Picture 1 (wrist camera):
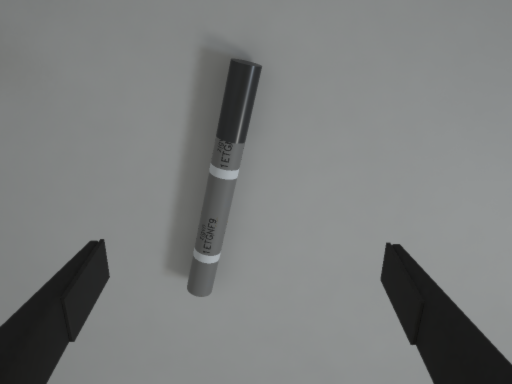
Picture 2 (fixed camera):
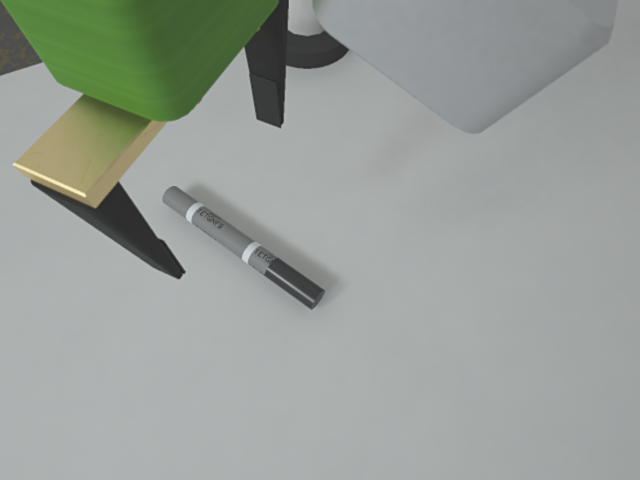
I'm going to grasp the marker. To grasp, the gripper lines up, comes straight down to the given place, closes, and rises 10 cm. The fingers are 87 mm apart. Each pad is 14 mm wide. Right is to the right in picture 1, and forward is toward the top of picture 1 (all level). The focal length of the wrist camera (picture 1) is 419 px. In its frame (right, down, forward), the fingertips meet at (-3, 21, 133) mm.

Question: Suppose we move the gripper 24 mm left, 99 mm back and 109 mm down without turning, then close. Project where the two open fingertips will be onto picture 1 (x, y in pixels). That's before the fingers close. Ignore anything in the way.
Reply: (146, 298) and (281, 299)

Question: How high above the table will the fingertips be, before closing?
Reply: 4 mm

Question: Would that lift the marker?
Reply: No.
